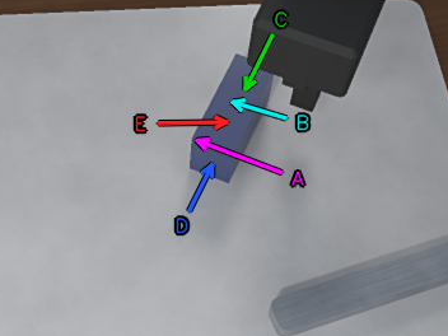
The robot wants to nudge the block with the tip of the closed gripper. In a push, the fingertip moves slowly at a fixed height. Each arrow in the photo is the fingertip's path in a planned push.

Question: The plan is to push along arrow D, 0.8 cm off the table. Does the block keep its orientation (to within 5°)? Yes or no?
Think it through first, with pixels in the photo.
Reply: The push goes from [189, 210] to [211, 165].
In the photo, it goes mostly up.
The center of mass is at [232, 117]. Projected to the push's height, it's at [231, 126].
The push's line passes through the center of mass.
Pushing up, through the center of mass, slides it with almost no turn.
Answer: Yes
